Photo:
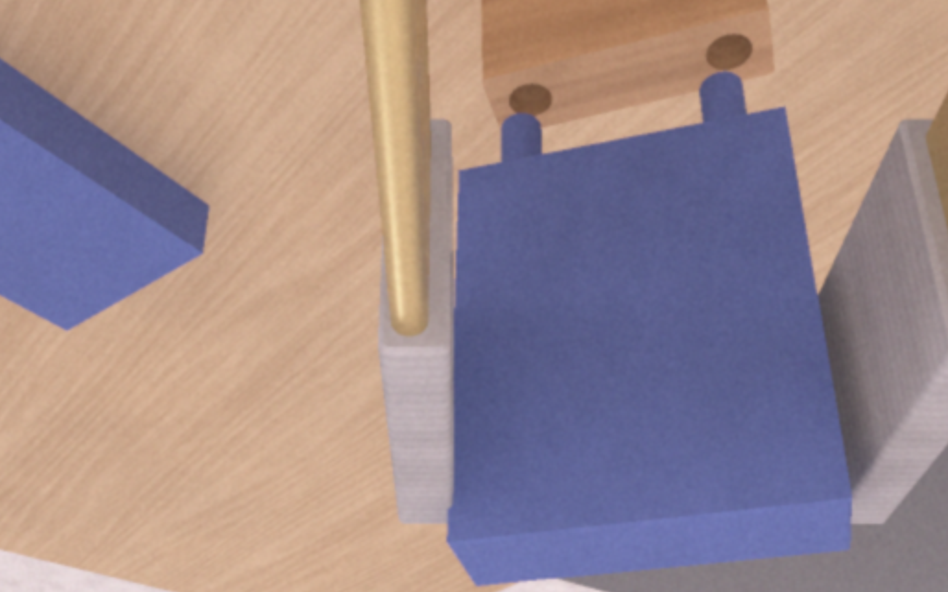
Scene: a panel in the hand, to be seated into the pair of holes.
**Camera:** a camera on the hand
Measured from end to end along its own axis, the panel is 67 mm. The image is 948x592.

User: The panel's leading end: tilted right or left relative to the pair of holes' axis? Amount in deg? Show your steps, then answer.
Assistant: Leading end at (618, 106)
50 mm back along its center line: (639, 413)
If it were straight, that would be at (645, 424)
The difference has a component of 5.7 px left
At about 8.78 px/mm, that's 5.7 / 8.78 = 0.6 mm
Its rear end leans asin(0.6 / 50) = 1° that way, so its leading end points right
=> 1 degree right
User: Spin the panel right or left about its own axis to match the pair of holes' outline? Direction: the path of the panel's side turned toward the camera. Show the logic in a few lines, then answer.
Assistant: Across its leading end, its midline runs from (502, 129) to (741, 81)
Matched to the pair of holes, that would run from (503, 132) to (741, 78)
So it's rolled about 2° right
=> left
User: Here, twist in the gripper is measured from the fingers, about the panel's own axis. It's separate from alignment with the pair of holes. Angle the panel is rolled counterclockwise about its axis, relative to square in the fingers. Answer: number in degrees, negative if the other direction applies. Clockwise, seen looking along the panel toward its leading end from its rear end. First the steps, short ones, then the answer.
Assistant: Across its leading end, its midline runs from (502, 129) to (741, 81)
Square in the fingers, that would run from (498, 104) to (738, 108)
So it's rolled about 16° counterclockwise
=> 16
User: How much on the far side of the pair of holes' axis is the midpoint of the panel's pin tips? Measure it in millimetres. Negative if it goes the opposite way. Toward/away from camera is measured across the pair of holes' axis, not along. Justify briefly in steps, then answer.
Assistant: Leading end at (618, 106), pair of holes at (627, 76)
Gap along the axis ≈ 3.5 mm
Pushed straight in, it lands at (617, 87)
Its miss has a component of 9.1 px farther from the camera
Scale that way ≈ 5.55 px/mm
Offset = 9.1 / 5.55 = 1.6 mm
=> 1.6
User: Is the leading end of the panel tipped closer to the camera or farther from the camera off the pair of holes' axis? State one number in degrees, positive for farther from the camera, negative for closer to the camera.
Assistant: 3
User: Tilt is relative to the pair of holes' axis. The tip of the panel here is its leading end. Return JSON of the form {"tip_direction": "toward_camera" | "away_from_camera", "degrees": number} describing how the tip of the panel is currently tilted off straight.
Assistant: {"tip_direction": "away_from_camera", "degrees": 3}
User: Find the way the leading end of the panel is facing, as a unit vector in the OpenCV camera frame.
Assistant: [0.02, -0.87, 0.49]
